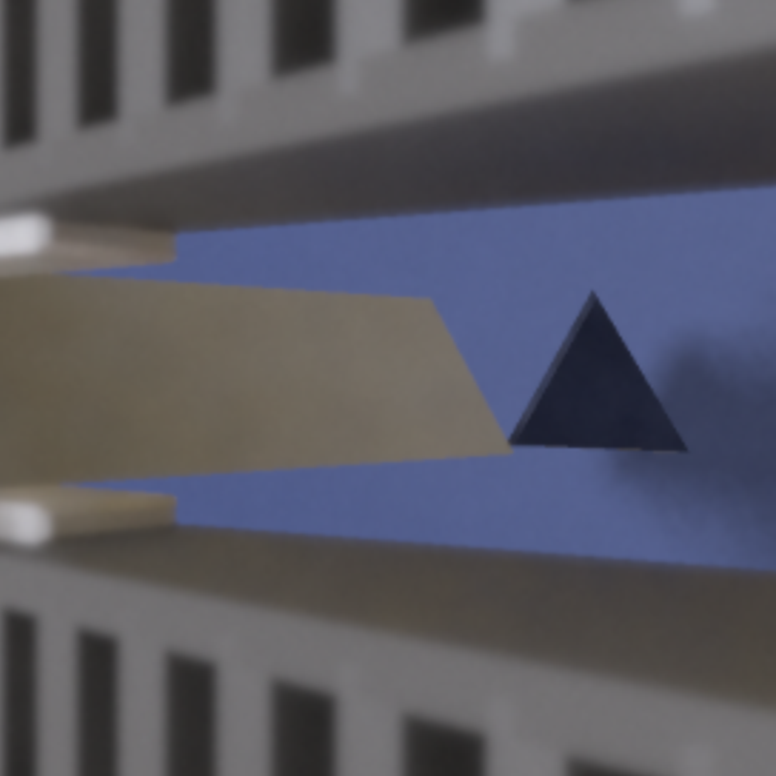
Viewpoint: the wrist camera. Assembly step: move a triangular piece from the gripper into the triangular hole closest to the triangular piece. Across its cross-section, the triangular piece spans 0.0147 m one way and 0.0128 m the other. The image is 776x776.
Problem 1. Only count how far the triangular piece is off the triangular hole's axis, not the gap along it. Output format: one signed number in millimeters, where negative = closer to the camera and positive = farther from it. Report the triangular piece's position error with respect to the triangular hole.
-0.7
